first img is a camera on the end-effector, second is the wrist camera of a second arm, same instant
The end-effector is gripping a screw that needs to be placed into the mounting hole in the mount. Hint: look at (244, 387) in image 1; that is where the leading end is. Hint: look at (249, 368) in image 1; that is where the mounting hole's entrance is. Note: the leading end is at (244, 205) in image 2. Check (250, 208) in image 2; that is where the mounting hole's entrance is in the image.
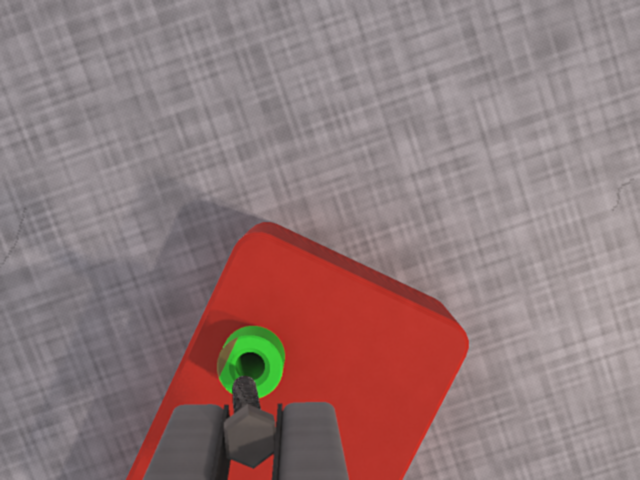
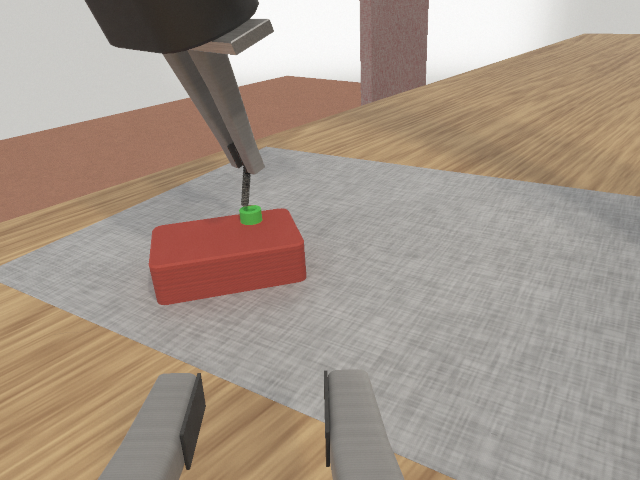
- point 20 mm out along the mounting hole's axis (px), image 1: (237, 403)
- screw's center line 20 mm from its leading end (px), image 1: (247, 413)
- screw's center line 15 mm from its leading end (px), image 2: (246, 182)
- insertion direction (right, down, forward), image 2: [0.05, 0.89, 0.45]
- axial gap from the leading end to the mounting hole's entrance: 3.3 mm
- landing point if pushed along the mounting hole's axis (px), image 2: (245, 209)
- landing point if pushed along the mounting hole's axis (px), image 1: (246, 381)

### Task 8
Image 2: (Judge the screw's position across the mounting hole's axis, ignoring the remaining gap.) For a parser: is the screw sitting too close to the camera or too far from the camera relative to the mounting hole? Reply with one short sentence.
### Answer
It is too close to the camera.

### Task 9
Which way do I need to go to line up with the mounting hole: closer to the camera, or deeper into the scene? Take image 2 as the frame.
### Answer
Deeper into the scene.

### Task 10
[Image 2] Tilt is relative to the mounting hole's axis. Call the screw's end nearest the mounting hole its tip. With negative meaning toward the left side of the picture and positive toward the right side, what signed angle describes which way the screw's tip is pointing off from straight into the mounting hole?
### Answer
-10°

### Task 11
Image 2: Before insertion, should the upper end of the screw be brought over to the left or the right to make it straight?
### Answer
left

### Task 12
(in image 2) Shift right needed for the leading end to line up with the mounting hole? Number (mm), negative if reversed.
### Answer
+3.0

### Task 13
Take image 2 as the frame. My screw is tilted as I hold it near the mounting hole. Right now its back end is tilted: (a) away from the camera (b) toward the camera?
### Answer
b

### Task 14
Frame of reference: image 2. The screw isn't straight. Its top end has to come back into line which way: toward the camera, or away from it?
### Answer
away
